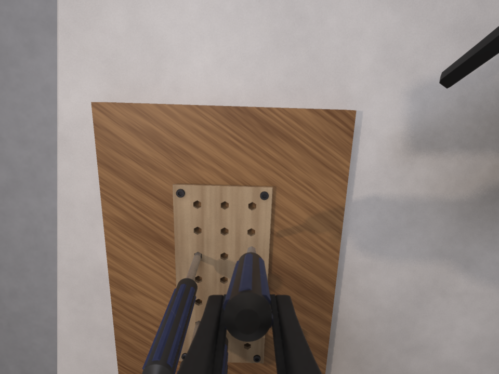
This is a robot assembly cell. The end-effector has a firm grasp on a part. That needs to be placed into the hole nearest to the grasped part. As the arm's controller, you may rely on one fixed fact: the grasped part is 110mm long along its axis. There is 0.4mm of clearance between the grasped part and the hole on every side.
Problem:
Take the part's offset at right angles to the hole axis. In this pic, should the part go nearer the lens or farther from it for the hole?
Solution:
Farther

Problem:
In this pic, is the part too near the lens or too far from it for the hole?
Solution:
Too near

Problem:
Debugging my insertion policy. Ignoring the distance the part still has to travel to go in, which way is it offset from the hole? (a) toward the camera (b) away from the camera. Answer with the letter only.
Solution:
a

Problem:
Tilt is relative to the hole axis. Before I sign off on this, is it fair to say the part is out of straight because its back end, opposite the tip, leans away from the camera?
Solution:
No

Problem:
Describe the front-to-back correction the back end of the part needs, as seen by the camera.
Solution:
Leaning away from the camera
